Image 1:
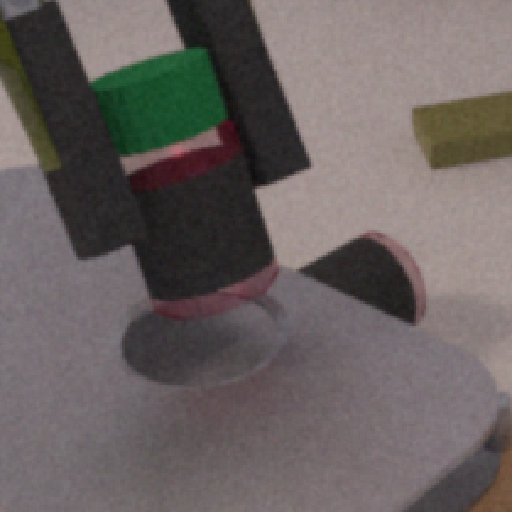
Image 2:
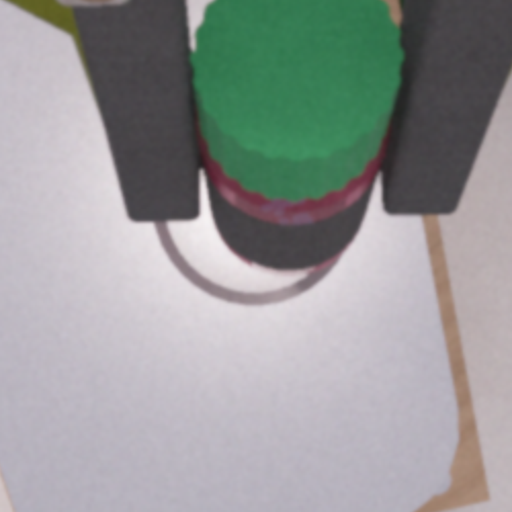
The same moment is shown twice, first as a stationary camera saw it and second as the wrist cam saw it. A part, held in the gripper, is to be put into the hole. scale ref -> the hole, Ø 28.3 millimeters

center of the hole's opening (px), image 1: (199, 333)
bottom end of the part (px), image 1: (219, 298)
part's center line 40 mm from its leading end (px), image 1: (150, 86)
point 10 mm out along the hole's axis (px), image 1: (193, 287)
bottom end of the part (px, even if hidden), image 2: (287, 202)
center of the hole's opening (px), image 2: (254, 200)
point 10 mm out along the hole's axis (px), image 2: (255, 202)
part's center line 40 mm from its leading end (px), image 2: (295, 71)
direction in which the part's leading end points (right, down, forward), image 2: [0.02, 0.06, 1.00]
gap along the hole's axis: 5.5 mm
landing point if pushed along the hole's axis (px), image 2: (286, 201)
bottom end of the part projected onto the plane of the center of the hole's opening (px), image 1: (223, 323)

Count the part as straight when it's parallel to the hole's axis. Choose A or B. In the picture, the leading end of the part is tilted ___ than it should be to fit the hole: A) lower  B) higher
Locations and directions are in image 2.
A

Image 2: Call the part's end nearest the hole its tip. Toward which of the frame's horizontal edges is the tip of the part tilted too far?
Toward the bottom edge

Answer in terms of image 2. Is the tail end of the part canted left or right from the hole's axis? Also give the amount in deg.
left, 1°

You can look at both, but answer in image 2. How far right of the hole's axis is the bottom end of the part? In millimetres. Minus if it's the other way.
+4.9

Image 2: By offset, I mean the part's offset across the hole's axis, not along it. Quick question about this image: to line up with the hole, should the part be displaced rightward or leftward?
It should be displaced leftward.
